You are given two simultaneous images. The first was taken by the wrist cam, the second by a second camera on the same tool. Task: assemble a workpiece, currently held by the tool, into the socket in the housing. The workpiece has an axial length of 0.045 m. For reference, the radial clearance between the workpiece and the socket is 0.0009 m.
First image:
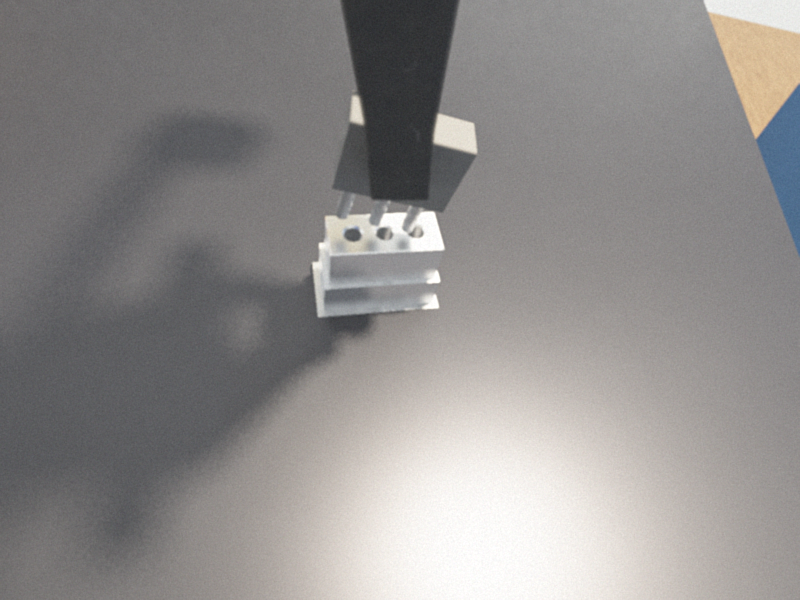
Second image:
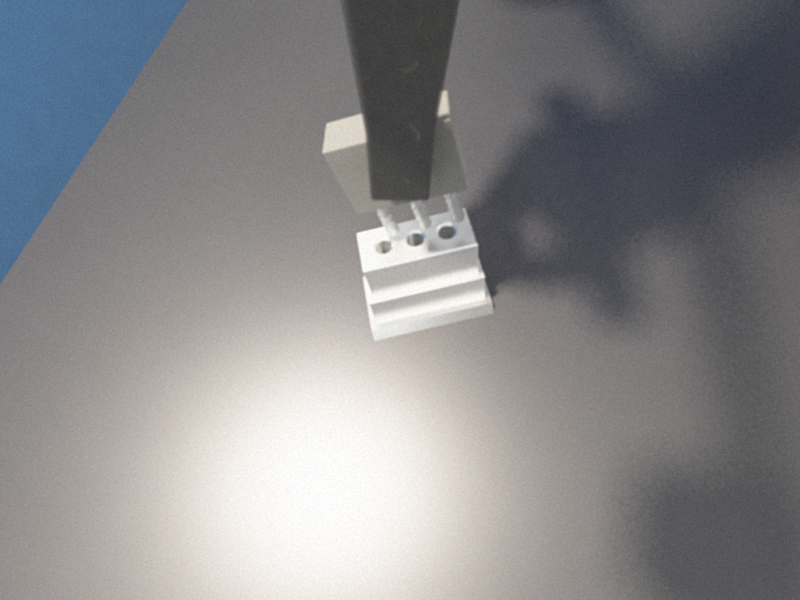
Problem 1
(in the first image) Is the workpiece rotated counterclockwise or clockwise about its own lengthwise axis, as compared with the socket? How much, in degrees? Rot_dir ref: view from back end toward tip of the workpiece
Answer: 10° clockwise
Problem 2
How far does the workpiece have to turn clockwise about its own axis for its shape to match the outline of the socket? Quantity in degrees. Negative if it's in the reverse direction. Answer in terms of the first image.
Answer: -10
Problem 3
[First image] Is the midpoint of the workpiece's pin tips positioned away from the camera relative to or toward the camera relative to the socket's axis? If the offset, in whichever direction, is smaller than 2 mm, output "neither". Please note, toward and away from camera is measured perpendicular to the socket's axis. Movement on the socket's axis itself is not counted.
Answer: neither
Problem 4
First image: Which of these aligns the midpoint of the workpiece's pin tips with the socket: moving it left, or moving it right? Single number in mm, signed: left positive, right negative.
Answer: -4
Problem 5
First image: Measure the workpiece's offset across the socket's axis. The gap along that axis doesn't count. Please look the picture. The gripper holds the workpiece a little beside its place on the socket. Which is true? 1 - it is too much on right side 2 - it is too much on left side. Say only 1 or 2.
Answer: 2
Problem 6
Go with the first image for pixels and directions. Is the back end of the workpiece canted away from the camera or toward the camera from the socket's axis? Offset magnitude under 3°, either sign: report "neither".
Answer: neither
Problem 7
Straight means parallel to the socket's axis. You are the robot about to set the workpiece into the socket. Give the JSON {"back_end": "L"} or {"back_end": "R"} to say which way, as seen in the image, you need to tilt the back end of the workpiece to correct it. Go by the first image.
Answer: {"back_end": "L"}
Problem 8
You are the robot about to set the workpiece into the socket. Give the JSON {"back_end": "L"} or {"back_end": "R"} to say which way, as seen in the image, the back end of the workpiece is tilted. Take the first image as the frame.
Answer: {"back_end": "R"}
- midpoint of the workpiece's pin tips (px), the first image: (374, 221)
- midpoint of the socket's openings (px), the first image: (384, 232)
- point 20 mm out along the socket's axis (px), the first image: (392, 194)
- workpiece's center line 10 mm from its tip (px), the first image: (382, 203)
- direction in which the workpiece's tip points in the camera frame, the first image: [-0.30, 0.48, 0.82]
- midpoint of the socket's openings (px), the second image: (415, 238)
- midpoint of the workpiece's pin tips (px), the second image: (425, 224)
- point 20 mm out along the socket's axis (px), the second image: (407, 201)
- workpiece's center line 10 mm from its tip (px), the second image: (417, 205)
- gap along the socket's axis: 6 mm
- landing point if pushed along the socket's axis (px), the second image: (427, 235)
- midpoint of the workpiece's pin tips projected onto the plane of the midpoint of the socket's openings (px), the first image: (372, 232)
